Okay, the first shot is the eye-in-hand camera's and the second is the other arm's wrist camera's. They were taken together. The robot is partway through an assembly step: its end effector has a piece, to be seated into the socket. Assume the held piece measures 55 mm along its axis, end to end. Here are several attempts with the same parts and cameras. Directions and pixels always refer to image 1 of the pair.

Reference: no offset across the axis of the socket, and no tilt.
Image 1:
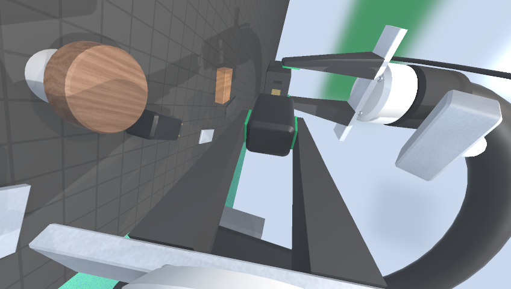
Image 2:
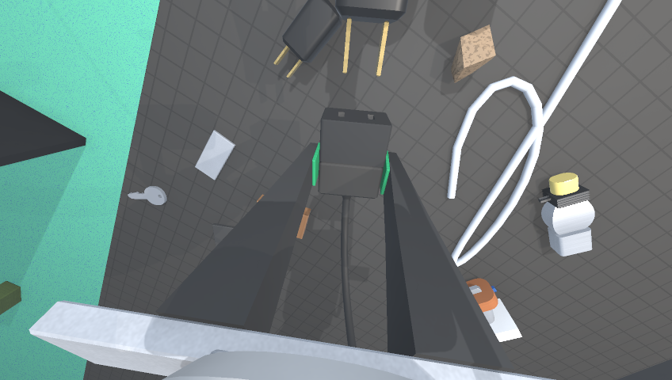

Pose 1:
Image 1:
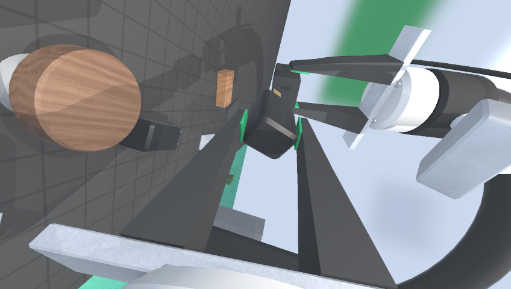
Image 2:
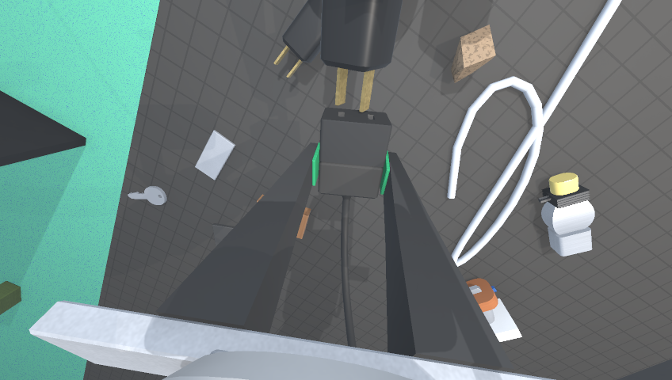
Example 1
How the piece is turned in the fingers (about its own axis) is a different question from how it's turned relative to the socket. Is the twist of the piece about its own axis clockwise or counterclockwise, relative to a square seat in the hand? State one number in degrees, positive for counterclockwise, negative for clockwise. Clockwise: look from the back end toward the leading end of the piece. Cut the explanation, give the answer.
-30.1

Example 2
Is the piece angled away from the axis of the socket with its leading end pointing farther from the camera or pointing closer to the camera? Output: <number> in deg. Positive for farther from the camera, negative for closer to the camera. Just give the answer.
0.0

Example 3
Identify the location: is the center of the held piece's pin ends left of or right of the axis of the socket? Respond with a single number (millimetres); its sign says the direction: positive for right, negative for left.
-9
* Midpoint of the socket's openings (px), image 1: (283, 96)
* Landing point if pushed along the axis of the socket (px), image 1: (271, 97)
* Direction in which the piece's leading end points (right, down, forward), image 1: [0.09, -0.64, 0.76]

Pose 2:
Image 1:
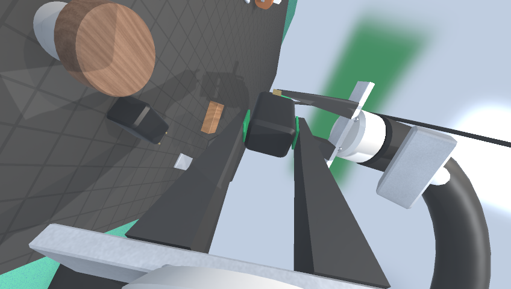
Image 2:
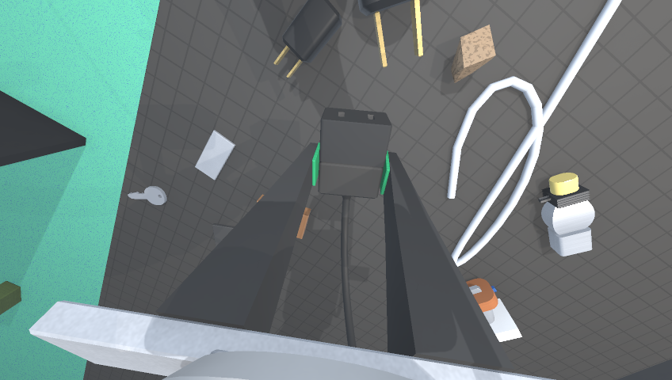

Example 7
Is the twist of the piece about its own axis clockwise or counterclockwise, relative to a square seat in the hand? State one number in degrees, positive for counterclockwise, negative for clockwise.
-8.0

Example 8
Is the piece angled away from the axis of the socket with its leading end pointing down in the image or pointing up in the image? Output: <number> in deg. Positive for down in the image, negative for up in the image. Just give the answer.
-19.7

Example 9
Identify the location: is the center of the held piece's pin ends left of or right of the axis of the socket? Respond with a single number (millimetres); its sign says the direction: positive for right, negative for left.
4
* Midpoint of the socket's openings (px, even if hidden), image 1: (269, 110)
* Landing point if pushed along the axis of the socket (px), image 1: (274, 95)
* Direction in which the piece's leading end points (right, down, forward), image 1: [0.15, -0.63, 0.76]

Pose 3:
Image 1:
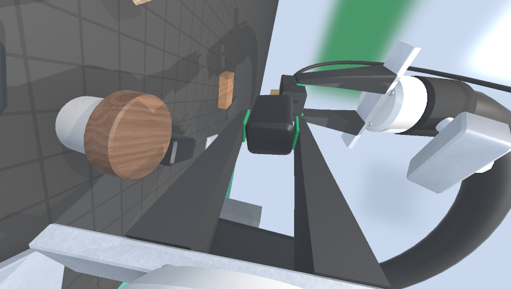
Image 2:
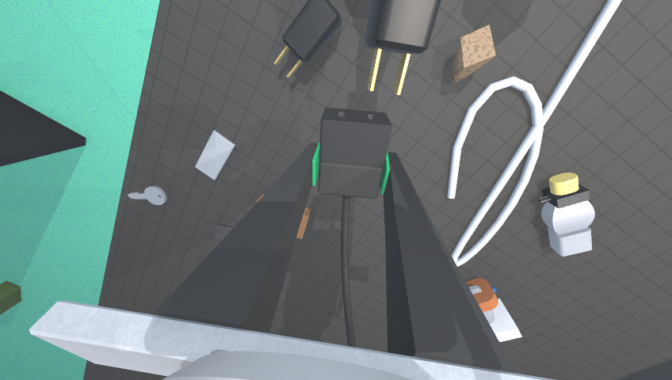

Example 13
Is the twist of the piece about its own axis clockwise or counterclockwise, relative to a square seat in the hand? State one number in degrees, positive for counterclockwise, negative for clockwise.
8.5

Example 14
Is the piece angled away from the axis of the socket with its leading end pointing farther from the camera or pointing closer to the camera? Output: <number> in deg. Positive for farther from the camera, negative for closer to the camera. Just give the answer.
4.2

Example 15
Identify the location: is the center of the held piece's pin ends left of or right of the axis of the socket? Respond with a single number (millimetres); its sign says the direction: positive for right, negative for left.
-13
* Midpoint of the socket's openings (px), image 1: (291, 108)
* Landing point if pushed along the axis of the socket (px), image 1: (275, 93)
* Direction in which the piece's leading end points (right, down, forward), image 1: [0.15, -0.63, 0.76]
